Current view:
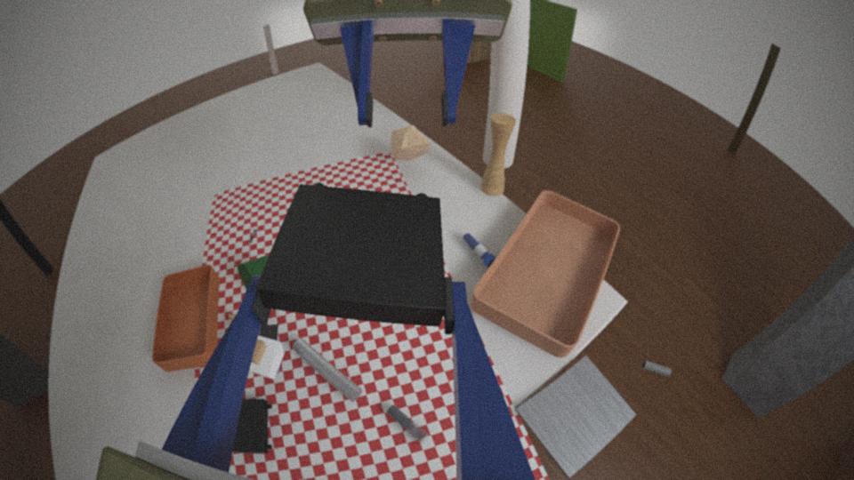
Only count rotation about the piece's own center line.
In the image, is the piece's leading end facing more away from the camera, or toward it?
Away
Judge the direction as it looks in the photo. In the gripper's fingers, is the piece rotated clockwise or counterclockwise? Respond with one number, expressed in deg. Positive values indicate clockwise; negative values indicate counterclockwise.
+7
